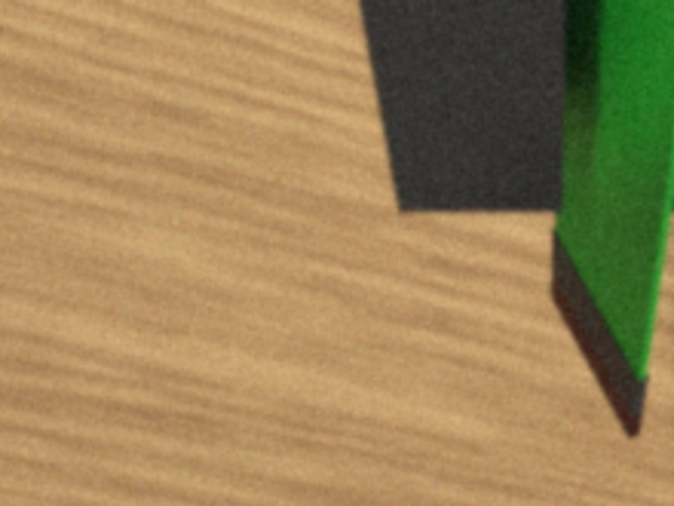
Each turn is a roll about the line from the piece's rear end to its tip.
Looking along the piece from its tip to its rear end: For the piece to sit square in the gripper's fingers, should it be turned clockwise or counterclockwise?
counterclockwise
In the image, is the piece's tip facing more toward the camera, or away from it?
away
